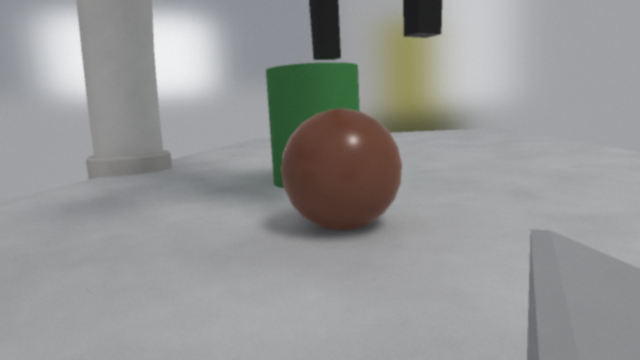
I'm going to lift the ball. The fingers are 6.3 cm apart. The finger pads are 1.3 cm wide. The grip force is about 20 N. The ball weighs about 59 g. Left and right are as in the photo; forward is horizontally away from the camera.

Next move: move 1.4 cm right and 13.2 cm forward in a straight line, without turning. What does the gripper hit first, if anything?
The mug
